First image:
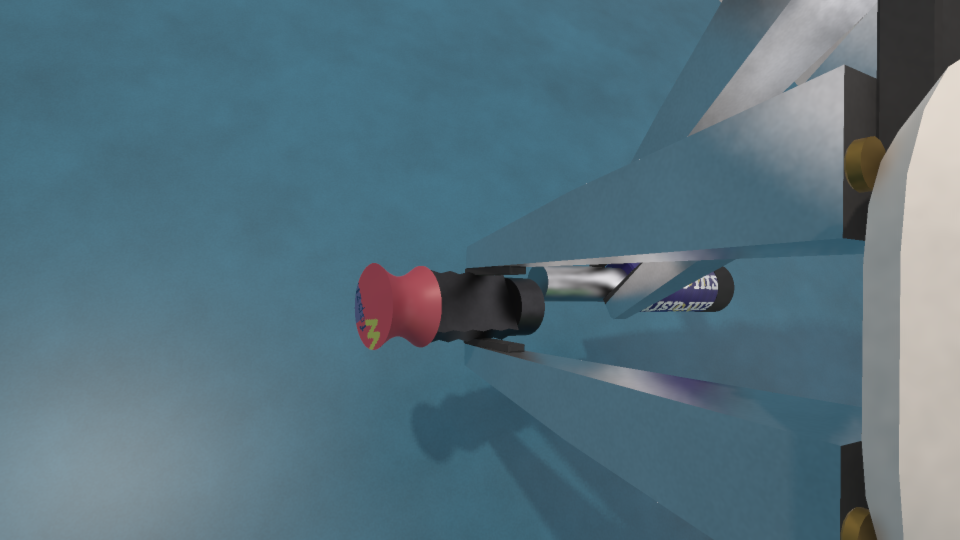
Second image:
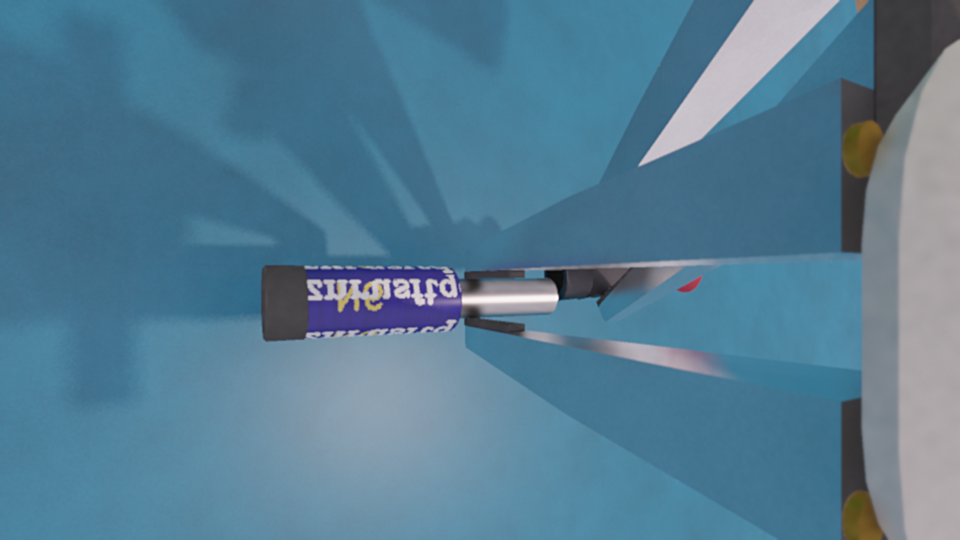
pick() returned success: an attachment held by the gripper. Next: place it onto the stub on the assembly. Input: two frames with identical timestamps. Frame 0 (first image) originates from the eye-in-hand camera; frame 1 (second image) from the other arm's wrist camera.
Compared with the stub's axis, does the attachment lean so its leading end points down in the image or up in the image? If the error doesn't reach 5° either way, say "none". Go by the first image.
none

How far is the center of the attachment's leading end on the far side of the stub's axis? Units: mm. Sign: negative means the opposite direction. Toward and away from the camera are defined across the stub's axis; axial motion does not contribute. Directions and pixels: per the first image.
-1

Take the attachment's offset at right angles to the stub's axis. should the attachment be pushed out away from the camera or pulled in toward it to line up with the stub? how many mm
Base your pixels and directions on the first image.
pushed out away from the camera, 1 mm

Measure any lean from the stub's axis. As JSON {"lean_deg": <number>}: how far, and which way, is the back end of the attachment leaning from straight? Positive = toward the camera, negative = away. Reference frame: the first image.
{"lean_deg": 9}

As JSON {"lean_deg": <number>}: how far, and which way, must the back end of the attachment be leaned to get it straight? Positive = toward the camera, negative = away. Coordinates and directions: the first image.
{"lean_deg": -9}

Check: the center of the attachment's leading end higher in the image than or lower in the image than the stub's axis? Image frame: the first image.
Lower

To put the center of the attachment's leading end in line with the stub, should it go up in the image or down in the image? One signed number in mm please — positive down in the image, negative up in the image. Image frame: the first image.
-8
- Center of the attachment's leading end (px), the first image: [525, 306]
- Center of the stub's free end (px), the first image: [537, 282]
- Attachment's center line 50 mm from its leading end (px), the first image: [377, 306]
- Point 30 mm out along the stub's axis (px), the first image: [451, 280]
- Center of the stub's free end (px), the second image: [547, 296]
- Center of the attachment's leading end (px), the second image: [554, 274]
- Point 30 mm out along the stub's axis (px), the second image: [619, 294]
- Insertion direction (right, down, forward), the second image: [-0.90, 0.01, -0.44]
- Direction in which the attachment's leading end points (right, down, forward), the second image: [-0.94, 0.09, -0.32]
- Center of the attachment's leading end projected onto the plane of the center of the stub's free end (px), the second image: [541, 274]
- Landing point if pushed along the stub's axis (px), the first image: [539, 306]

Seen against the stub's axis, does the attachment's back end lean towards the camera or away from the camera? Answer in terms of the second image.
Towards
